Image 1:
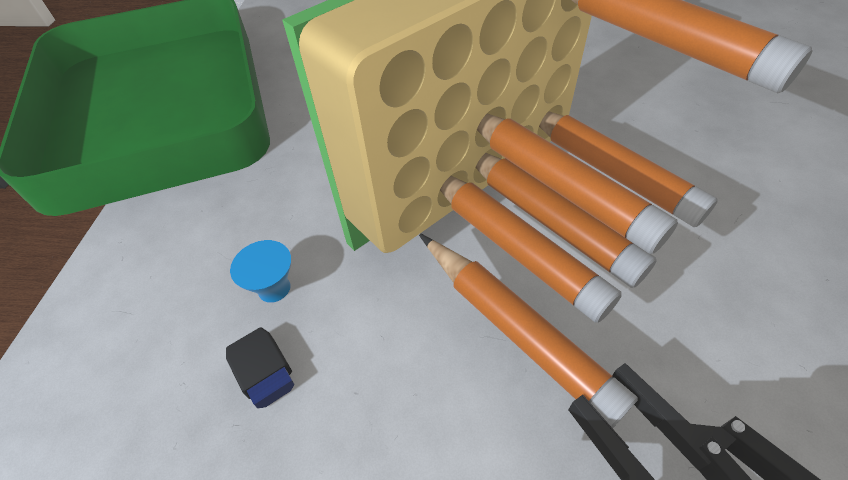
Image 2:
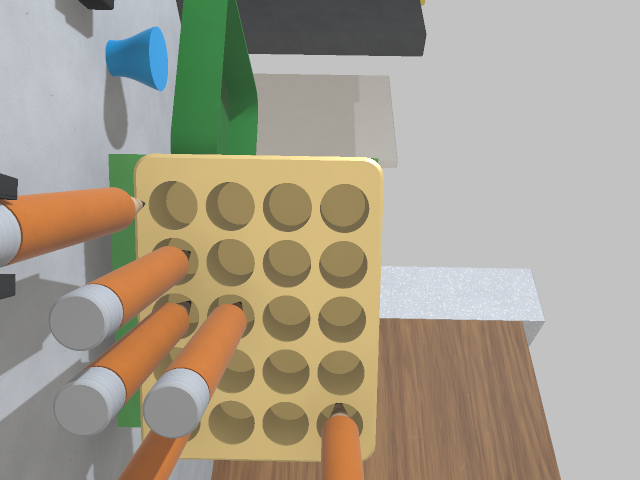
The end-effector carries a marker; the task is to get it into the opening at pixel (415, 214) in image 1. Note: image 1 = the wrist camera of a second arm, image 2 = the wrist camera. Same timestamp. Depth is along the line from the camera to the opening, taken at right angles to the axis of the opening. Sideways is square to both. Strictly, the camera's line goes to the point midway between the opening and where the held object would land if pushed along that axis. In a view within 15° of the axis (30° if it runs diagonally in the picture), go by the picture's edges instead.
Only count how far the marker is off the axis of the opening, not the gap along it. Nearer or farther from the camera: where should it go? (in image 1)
nearer
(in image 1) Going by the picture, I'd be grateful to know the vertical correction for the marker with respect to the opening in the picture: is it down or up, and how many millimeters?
Up, 6.8 mm
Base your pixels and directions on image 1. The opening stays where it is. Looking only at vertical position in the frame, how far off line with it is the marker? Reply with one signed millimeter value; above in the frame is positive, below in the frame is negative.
-6.8 mm
